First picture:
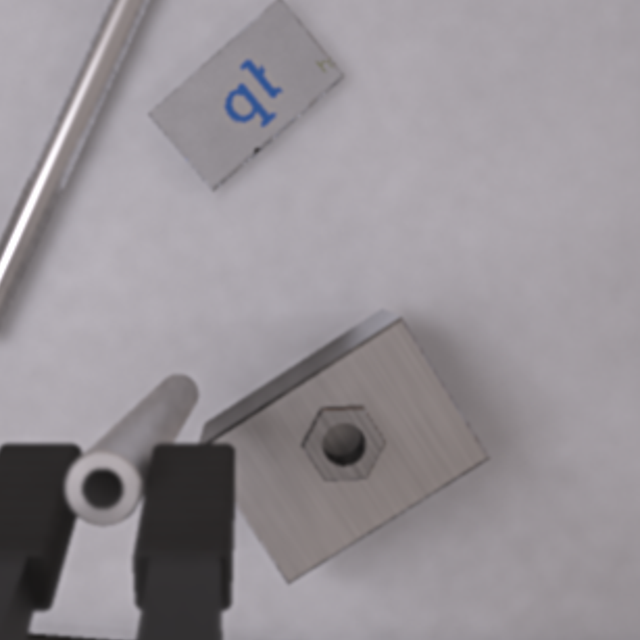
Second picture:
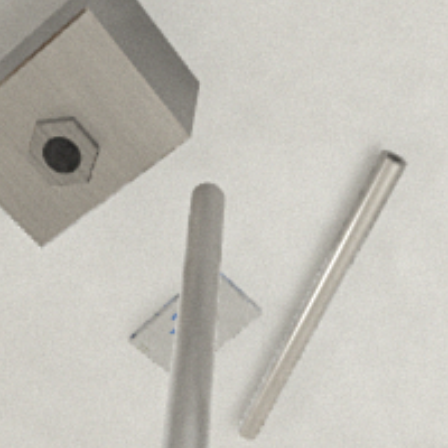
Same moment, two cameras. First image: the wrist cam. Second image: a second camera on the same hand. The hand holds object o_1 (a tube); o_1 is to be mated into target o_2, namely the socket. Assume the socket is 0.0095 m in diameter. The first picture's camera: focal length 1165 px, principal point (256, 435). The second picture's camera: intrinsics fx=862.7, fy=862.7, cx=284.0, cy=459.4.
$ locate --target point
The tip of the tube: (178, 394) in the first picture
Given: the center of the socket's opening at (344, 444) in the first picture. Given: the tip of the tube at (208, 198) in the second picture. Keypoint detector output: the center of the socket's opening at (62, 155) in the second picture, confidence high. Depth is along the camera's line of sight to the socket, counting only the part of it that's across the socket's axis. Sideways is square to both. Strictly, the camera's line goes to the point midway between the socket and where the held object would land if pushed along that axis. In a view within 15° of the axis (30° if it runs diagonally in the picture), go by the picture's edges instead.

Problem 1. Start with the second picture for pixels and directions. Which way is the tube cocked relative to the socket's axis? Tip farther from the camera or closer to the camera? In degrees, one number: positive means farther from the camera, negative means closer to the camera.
-1
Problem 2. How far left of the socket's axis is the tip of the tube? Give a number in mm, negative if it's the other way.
-36.8
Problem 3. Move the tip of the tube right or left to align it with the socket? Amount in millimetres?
36.8 mm left
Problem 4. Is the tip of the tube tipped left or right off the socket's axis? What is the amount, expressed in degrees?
1° left
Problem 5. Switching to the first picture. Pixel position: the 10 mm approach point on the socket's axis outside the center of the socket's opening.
(347, 452)
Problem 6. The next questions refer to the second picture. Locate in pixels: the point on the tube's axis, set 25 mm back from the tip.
(203, 249)
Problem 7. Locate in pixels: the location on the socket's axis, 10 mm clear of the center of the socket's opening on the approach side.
(54, 172)
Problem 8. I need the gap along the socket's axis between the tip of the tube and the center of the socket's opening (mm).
3.7
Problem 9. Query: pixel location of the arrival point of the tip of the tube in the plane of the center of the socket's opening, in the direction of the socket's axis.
(208, 192)
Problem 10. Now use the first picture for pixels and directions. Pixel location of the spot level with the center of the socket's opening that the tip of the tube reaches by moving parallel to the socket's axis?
(179, 392)
